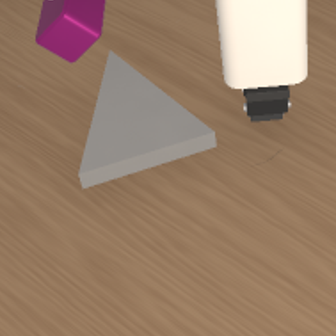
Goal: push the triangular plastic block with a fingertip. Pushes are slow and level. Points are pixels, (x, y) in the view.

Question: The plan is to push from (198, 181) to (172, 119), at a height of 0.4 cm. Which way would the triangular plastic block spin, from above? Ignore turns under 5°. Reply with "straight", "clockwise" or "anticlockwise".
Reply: anticlockwise
